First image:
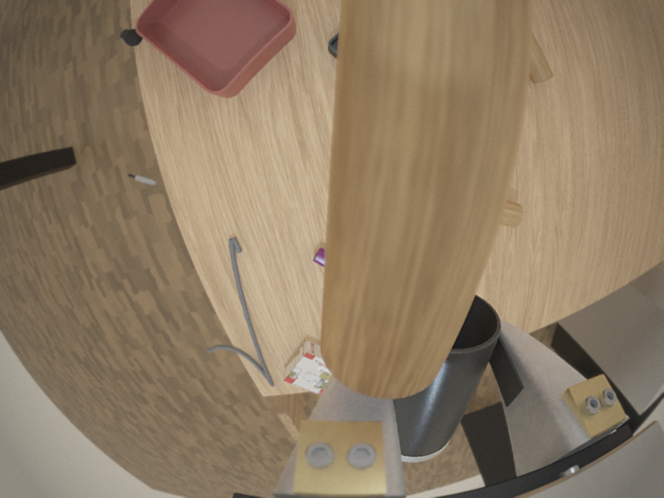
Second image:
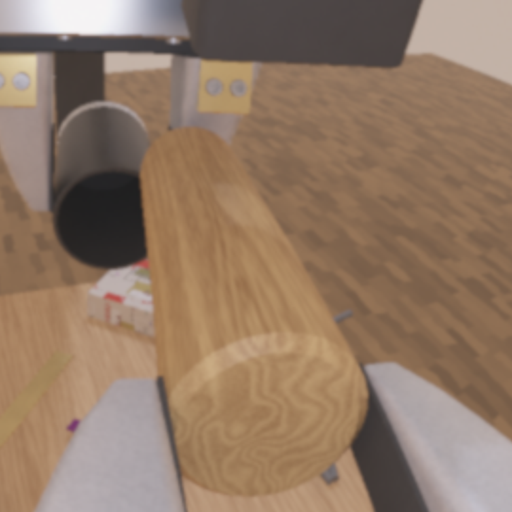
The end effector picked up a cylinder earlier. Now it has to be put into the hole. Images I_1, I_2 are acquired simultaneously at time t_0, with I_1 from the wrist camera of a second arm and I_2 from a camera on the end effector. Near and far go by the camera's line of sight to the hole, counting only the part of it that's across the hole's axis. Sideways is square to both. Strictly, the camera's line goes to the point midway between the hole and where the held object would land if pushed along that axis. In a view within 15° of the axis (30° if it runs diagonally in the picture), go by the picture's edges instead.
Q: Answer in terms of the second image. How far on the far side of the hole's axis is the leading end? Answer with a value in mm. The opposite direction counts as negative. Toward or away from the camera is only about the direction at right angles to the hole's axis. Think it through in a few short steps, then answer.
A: The second image: leading end at [188, 172], hole at [111, 221]
The first image: leading end at [381, 351], hole at [445, 312]
Let g be the gap along the axis, d the offset away from the second image's camera, and s the offset to the right in the second image
s ≈ 28.8 mm
In the second image it looks -13.0 mm out along the axis: 0.48 g + 0.87 d - 0.12 s = -13.0
In the first image it looks -13.4 mm out along the axis: 0.84 g + 0.4 d - 0.36 s = -13.4
Solving: g = 2.2 mm, d = -12.2 mm
Final answer: -12.2
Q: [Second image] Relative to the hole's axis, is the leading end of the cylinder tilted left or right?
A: Right
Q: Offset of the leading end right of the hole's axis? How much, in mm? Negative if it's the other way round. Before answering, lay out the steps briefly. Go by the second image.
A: Leading end at [188, 172], hole at [111, 221]
Gap along the axis ≈ 2.1 mm
Pushed straight in, it lands at [187, 169]
Its miss has a component of 86.1 px right
Scale that way ≈ 2.99 px/mm
Offset = 86.1 / 2.99 = 28.8 mm
Final answer: +28.8
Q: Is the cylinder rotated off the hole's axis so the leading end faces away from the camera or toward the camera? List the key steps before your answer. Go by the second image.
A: Leading end at [188, 172]
50 mm back along its center line: [208, 230]
If it were straight, that would be at [219, 252]
The difference has a component of 22.7 px toward the camera
At about 3.32 px/mm, that's 22.7 / 3.32 = 6.8 mm
Its rear end leans asin(6.8 / 50) = 8° that way, so its leading end points away from the camera
Final answer: Away
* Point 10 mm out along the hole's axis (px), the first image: [450, 286]
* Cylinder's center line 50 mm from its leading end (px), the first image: [424, 148]
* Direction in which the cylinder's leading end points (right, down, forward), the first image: [-0.06, 0.88, 0.48]
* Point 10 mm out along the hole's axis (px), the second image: [113, 235]
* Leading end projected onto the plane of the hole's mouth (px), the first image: [380, 356]
